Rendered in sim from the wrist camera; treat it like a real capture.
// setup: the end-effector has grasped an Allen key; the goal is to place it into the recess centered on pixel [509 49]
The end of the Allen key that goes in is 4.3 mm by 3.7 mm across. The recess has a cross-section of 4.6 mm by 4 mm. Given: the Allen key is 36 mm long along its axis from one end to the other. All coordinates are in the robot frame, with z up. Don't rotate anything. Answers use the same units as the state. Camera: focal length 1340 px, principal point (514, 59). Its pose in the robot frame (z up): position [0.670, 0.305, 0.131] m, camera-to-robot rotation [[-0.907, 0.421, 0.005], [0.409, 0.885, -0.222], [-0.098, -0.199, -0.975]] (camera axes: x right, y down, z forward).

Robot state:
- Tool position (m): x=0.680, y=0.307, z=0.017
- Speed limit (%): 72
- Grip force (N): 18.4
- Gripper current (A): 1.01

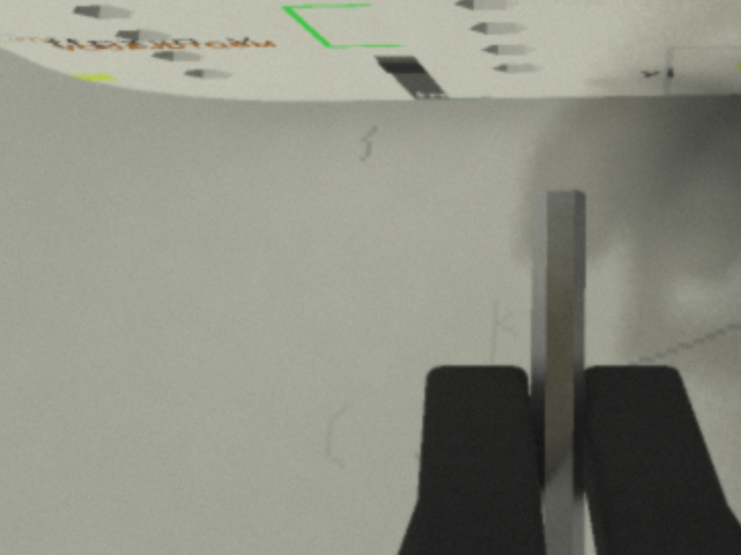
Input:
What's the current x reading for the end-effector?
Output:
0.680
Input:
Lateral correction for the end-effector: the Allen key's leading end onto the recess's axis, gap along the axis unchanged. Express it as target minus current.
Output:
x=0.003, y=-0.002, z=0.004
